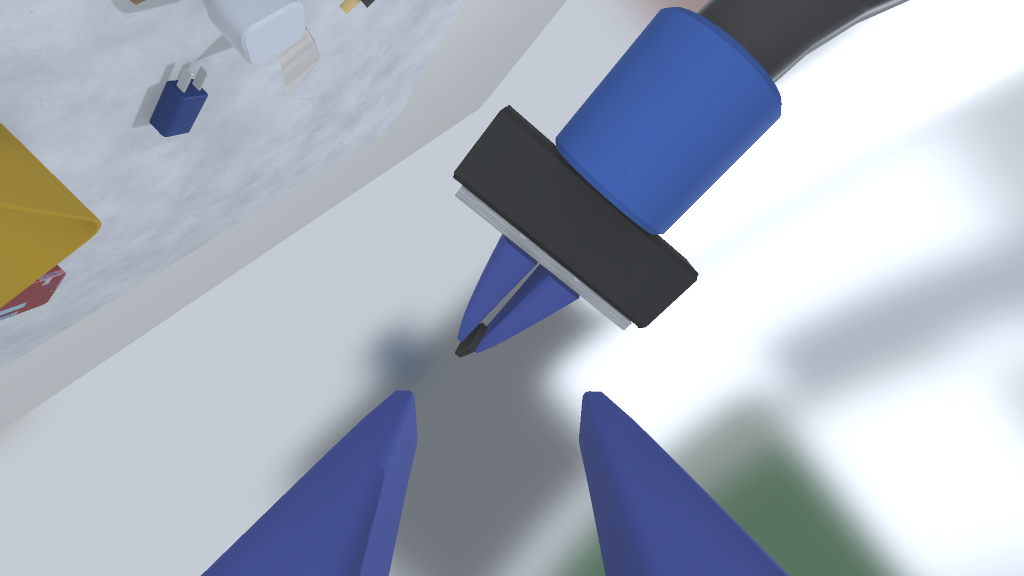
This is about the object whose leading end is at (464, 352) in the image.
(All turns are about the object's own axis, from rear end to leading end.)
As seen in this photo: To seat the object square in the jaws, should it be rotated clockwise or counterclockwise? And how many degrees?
counterclockwise, 7°
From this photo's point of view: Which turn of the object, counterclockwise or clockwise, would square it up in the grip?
counterclockwise
